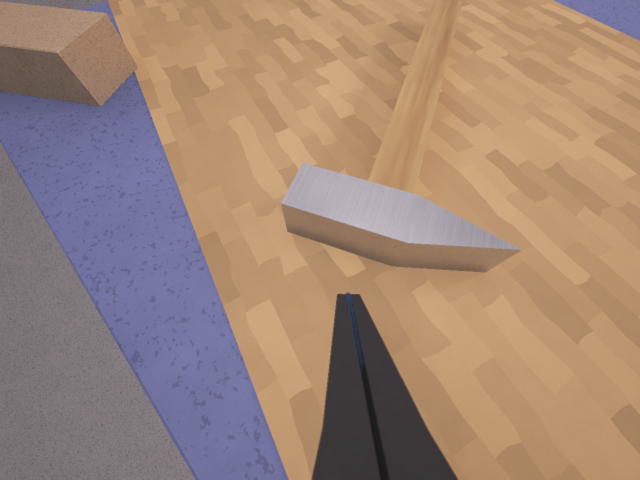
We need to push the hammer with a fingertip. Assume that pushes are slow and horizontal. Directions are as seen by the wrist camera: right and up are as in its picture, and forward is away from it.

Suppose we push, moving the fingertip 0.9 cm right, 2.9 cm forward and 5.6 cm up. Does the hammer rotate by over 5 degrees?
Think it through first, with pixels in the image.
The push goes from [347, 299] to [357, 185].
In the image, it goes mostly up.
The center of mass is at [380, 197]. Projected to the push's height, it's at [383, 187].
The push's line passes left of the center of mass.
Pushing up, left of the center of mass, turns it clockwise.
Answer: Yes.

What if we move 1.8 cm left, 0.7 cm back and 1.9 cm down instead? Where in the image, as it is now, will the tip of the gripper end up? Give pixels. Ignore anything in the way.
[304, 352]

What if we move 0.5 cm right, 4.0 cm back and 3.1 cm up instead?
[381, 221]

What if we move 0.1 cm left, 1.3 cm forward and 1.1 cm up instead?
[342, 271]

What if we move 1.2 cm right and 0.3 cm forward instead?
[374, 298]

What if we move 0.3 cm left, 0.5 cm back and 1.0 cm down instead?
[340, 327]

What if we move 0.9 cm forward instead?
[345, 296]
